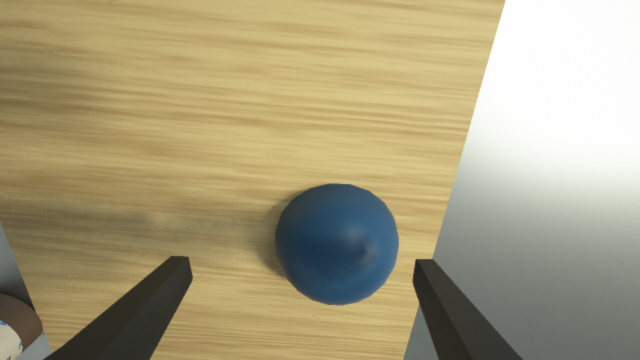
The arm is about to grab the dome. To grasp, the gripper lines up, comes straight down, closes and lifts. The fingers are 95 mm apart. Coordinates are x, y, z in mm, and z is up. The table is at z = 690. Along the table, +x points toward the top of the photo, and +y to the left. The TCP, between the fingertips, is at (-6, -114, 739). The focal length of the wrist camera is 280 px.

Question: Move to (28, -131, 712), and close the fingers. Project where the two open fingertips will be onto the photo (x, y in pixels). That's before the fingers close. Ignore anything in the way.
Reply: (240, 171) and (444, 172)

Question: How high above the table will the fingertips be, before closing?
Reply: 22 mm

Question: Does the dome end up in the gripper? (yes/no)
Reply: no

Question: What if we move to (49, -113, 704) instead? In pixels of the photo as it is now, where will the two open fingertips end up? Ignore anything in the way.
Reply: (202, 122) and (404, 123)

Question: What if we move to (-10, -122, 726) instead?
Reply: (221, 255) and (421, 257)
